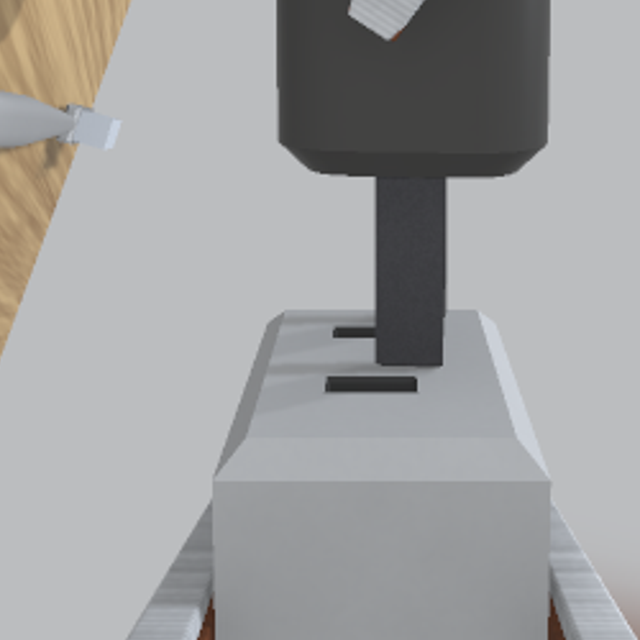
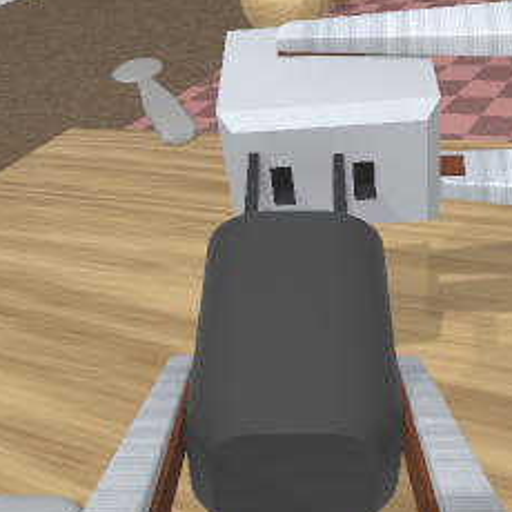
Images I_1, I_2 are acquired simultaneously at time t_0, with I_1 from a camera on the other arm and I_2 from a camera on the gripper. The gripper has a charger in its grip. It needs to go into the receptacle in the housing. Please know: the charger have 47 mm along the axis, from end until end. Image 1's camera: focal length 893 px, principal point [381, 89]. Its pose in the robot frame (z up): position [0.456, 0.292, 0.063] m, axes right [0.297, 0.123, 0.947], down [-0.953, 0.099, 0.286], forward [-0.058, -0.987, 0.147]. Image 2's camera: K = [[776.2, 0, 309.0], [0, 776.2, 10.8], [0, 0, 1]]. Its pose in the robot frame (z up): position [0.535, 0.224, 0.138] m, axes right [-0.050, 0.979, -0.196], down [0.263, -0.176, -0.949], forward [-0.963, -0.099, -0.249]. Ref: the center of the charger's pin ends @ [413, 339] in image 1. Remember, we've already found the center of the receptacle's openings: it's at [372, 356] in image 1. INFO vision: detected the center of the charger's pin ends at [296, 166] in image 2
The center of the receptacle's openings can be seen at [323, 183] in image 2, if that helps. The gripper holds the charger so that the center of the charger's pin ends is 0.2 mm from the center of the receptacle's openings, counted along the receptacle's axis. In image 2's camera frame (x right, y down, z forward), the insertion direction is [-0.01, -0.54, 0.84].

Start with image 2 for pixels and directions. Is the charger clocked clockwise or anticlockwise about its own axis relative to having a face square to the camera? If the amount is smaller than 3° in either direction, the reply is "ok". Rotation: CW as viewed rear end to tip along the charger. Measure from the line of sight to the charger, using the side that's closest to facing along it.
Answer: ok
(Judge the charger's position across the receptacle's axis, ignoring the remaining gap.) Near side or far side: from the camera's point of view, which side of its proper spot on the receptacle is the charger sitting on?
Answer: Near side
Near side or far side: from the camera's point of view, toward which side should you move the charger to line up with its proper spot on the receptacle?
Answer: Far side
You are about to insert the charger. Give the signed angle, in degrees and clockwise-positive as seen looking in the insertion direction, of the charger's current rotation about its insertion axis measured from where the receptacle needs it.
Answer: +5°
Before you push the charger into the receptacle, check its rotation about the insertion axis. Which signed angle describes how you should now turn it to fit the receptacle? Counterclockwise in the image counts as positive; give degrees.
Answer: +5°
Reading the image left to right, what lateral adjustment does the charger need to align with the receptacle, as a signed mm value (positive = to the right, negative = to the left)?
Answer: +4.2 mm
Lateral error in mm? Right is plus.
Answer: -4.2 mm
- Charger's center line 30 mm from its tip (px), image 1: [414, 41]
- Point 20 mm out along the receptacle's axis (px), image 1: [371, 151]
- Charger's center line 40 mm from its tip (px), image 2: [294, 424]
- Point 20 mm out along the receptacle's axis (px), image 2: [327, 291]
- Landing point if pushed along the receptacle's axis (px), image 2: [296, 166]
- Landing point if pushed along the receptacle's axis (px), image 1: [413, 340]
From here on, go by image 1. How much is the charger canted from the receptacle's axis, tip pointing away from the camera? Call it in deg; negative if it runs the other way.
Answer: 0
